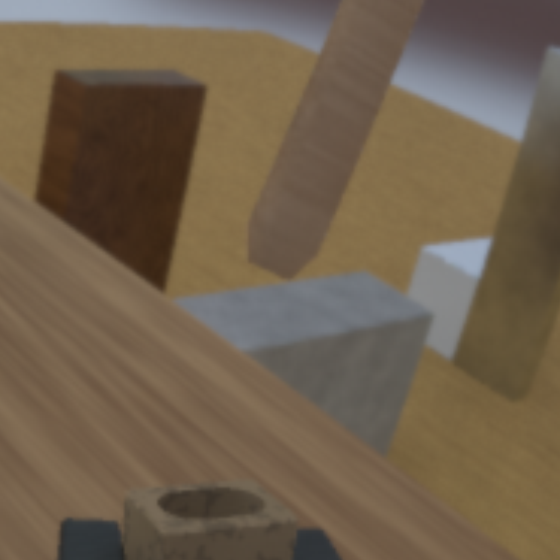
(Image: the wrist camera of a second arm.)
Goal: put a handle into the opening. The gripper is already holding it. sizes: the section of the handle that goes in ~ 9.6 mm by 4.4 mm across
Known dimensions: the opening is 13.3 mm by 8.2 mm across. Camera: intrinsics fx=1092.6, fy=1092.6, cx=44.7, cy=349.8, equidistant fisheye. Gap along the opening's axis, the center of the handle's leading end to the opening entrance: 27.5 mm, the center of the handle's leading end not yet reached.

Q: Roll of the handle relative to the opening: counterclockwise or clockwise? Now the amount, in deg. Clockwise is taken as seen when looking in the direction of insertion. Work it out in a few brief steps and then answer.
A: Across its leading end, its midline runs from (249, 262) to (287, 280)
Matched to the opening, that would run from (248, 262) to (287, 280)
So it's rolled about 1° counterclockwise
Final answer: 1° counterclockwise

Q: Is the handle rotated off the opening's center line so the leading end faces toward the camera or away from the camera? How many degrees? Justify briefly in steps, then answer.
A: If it were straight, the handle would be seen about 79° from end-on
It's seen about 91° from end-on
Its tail end leans 91 - 79 = 12° away from the camera, so its leading end points toward the camera
Final answer: 12° toward

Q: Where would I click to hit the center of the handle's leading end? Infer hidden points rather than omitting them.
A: (268, 271)

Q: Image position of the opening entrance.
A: (211, 503)

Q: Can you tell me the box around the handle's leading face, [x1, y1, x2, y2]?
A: [247, 261, 289, 280]

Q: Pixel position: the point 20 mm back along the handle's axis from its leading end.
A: (337, 111)

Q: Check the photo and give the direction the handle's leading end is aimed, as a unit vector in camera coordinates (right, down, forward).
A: [-0.39, 0.91, 0.13]

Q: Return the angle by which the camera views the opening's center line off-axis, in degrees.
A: 67

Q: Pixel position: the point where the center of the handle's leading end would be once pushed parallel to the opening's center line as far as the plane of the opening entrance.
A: (242, 495)

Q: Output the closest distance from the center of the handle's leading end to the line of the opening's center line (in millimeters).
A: 5.0
